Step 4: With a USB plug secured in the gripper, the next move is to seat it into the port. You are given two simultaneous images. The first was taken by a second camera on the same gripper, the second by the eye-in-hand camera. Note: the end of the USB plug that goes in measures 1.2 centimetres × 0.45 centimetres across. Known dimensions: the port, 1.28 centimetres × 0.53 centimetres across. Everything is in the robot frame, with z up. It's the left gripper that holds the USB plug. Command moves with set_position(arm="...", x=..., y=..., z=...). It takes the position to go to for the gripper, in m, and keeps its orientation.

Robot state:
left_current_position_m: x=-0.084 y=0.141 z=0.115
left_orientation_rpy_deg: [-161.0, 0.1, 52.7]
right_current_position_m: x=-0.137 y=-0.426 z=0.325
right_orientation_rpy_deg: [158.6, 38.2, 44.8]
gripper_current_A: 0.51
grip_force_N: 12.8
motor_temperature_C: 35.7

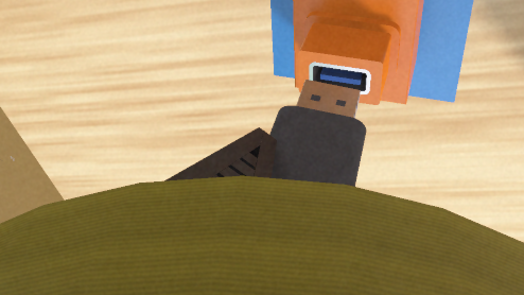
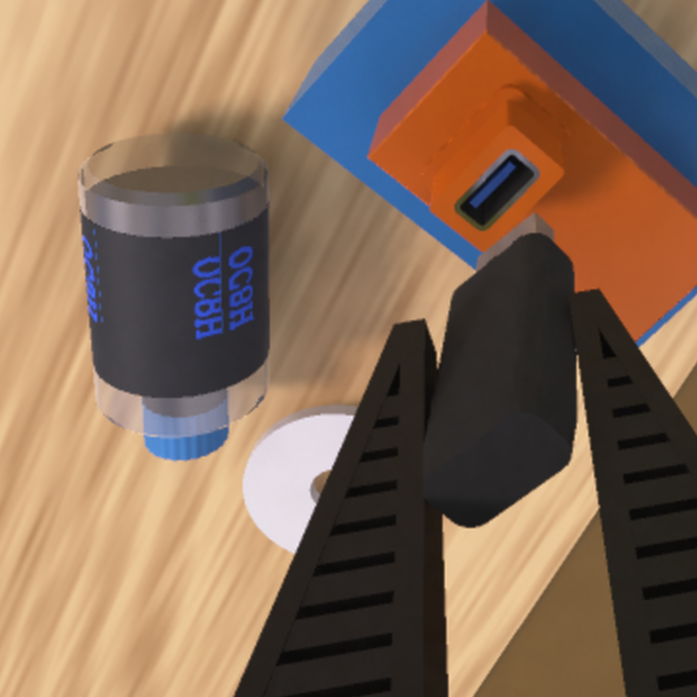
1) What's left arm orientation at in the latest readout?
[-161.0, 0.1, 52.7]

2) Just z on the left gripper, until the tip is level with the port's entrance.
set_position(arm="left", x=-0.084, y=0.141, z=0.103)
